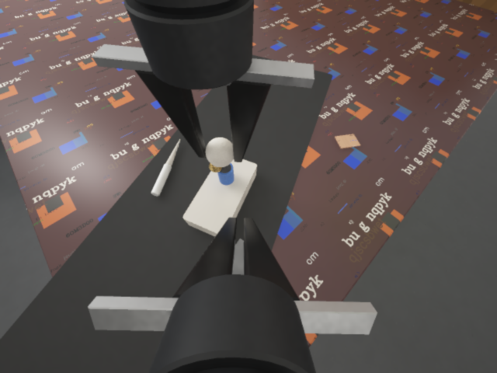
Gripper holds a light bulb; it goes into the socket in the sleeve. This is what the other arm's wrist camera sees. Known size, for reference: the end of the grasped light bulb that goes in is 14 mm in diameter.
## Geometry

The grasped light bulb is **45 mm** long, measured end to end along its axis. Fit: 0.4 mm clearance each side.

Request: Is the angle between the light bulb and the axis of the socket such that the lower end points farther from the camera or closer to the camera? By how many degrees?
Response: Farther, 10°
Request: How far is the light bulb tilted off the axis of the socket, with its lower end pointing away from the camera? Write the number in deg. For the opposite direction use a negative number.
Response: 10
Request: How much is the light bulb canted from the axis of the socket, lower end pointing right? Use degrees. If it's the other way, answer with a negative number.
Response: -16
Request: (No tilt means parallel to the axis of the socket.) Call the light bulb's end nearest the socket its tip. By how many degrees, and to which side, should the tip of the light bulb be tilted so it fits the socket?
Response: 16° to the right
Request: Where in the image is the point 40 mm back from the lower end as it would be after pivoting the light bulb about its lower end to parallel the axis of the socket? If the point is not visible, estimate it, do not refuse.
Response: [209, 142]
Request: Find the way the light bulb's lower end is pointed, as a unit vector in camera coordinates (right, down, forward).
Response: [-0.32, 0.38, 0.87]
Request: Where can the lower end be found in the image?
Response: [215, 167]
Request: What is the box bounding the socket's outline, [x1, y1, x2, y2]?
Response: [218, 162, 231, 173]
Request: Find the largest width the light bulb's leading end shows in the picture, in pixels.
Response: 12 px
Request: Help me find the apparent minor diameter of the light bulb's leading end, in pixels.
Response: 10 px
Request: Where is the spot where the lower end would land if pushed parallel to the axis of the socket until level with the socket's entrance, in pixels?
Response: [215, 168]
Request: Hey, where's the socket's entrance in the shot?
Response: [224, 167]
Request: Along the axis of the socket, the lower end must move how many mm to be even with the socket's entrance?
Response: 2.1 mm
